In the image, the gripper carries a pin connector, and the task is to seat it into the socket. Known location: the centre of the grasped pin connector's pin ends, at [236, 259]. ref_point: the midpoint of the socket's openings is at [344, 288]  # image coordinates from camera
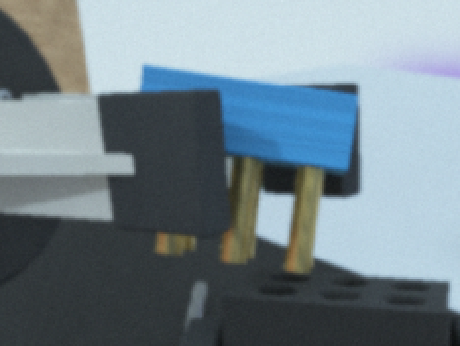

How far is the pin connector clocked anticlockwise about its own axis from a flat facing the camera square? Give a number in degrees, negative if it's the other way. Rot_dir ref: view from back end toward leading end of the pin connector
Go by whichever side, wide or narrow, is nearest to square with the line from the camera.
-7
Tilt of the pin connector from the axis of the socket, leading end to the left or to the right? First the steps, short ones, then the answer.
Leading end at [236, 259]
30 mm back along its center line: [256, 99]
If it were straight, that would be at [237, 96]
The difference has a component of 18.9 px to the right
At about 5.45 px/mm, that's 18.9 / 5.45 = 3.5 mm
Its back end leans asin(3.5 / 30) = 7° that way, so its leading end points to the left
=> left
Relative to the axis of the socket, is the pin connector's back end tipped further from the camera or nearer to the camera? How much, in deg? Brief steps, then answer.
If it were straight, the pin connector would be seen about 80° from end-on
It's seen about 84° from end-on
Its back end leans 84 - 80 = 4° further from the camera, so its leading end points nearer to the camera
=> further, 4 degrees
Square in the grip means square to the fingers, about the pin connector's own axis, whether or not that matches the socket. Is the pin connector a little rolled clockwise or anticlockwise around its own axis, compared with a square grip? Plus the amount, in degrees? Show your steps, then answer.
Across its leading end, its midline runs from [166, 248] to [306, 269]
Square in the fingers, that would run from [183, 247] to [294, 271]
So it's rolled about 31° anticlockwise
=> anticlockwise, 31 degrees
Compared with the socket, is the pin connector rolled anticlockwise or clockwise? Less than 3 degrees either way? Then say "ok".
anticlockwise
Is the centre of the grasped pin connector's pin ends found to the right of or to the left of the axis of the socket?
left
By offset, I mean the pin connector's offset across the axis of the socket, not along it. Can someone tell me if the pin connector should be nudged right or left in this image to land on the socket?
It should be nudged right.
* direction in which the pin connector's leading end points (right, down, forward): [-0.14, 0.97, 0.18]
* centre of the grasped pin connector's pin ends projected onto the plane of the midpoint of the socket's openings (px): [236, 281]
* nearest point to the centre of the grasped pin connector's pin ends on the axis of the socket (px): [345, 265]
